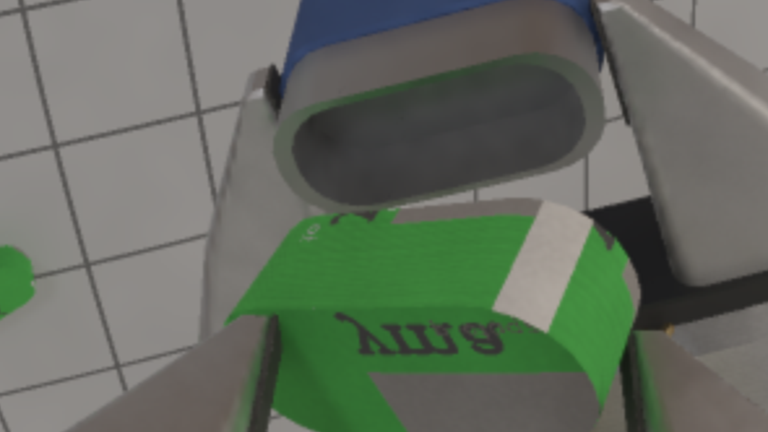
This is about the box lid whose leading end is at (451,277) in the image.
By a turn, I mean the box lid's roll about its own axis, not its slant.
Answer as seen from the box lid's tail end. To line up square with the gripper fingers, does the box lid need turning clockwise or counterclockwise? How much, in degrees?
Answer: 27.2° clockwise
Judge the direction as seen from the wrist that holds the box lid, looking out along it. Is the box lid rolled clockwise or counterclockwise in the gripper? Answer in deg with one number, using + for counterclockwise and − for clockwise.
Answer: +27.2
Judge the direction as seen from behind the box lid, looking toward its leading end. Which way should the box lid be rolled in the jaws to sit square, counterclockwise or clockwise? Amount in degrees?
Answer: 27.2° clockwise
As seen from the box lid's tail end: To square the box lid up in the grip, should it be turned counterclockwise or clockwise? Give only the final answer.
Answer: clockwise
